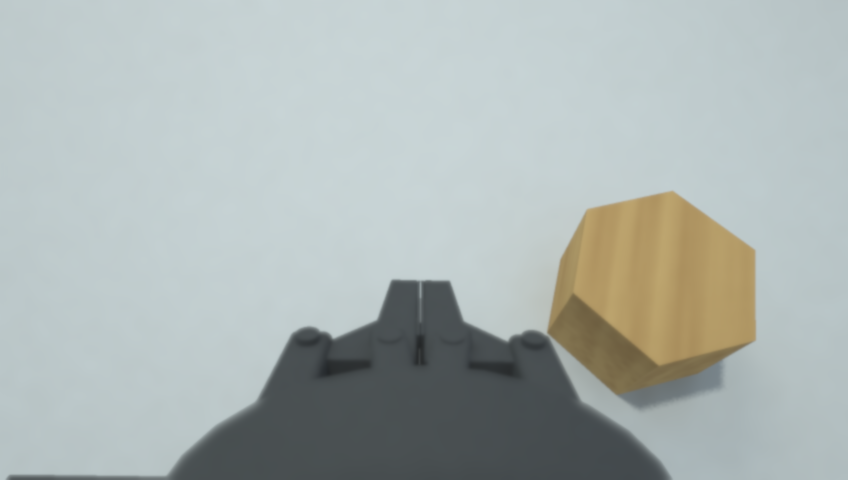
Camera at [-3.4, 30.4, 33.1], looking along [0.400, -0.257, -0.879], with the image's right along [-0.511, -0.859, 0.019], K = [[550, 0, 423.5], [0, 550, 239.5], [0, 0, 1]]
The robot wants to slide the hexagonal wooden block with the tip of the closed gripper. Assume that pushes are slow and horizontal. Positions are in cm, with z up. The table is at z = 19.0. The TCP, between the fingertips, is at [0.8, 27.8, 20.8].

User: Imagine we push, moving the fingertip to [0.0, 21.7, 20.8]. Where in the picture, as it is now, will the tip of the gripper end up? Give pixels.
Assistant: [636, 218]

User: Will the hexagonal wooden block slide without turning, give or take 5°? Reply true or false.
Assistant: false

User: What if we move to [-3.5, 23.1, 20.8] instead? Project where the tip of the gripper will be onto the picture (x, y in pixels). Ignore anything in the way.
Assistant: [690, 355]

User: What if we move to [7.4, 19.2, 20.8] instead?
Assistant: [542, 17]

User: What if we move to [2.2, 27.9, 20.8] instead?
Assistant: [387, 259]
